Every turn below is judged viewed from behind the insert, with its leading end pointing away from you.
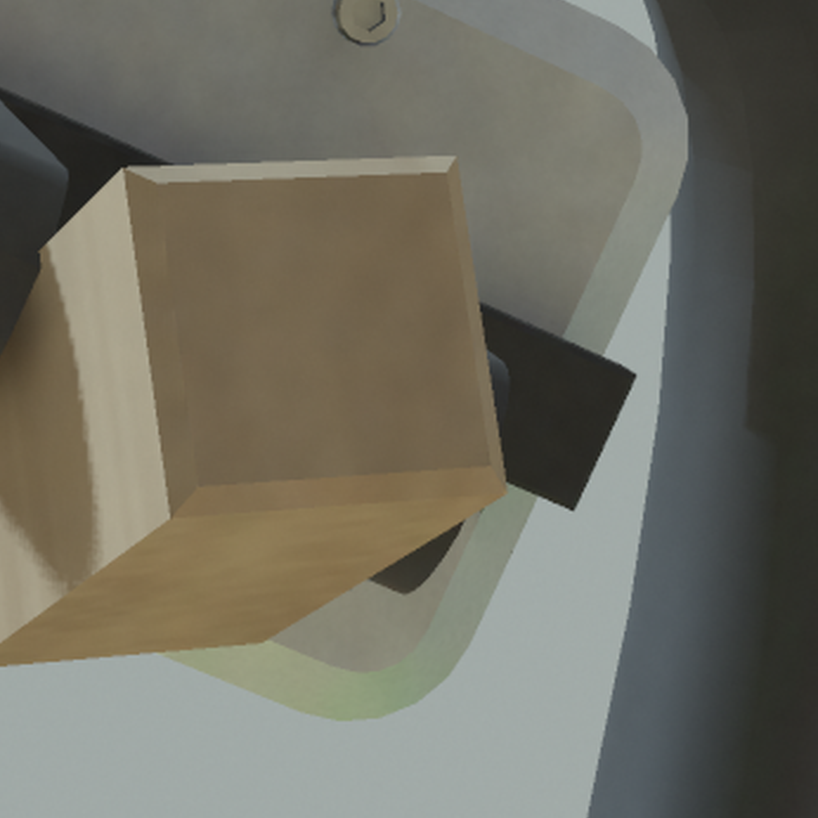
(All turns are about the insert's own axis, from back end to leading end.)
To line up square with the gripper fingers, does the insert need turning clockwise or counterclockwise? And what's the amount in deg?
counterclockwise, 27°
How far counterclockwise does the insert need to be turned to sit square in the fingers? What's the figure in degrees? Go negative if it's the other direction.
27
